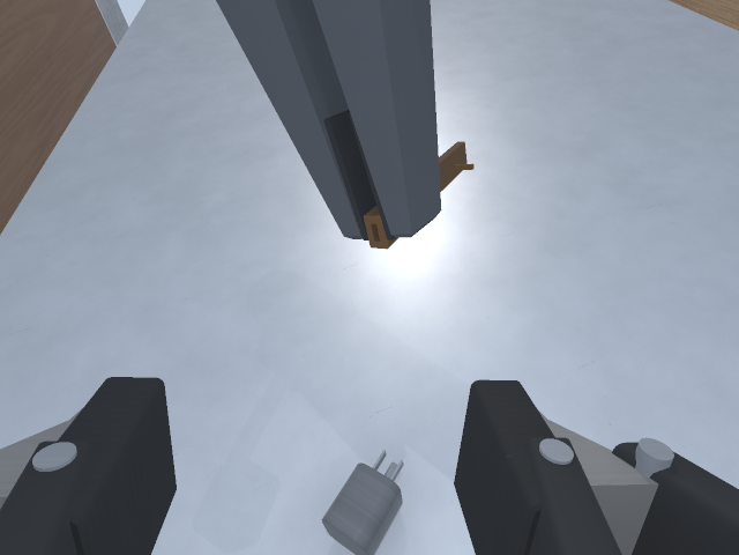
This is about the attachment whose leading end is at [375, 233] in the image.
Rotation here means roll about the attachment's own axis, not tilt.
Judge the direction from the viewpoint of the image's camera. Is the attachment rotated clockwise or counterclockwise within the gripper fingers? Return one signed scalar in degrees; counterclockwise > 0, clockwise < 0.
-8
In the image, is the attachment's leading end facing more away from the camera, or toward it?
Toward
